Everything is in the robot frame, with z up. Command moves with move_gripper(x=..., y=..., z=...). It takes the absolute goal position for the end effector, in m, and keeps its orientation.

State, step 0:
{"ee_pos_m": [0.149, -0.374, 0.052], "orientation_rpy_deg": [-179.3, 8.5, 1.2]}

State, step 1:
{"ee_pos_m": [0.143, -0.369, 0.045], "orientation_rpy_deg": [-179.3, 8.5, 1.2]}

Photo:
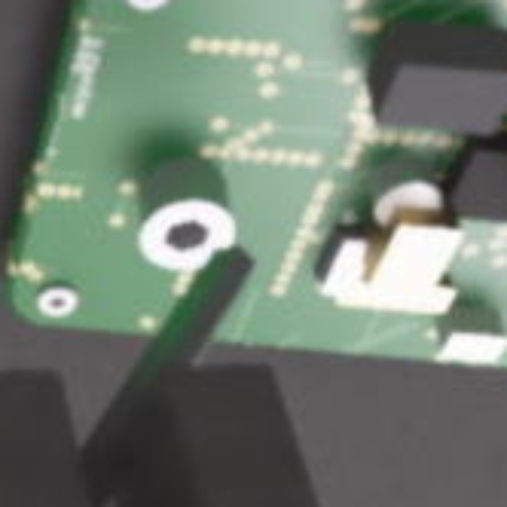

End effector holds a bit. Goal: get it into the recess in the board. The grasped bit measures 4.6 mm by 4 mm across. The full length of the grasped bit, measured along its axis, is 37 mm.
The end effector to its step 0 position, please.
move_gripper(x=0.149, y=-0.374, z=0.052)
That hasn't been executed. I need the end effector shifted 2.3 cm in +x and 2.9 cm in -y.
move_gripper(x=0.166, y=-0.398, z=0.045)
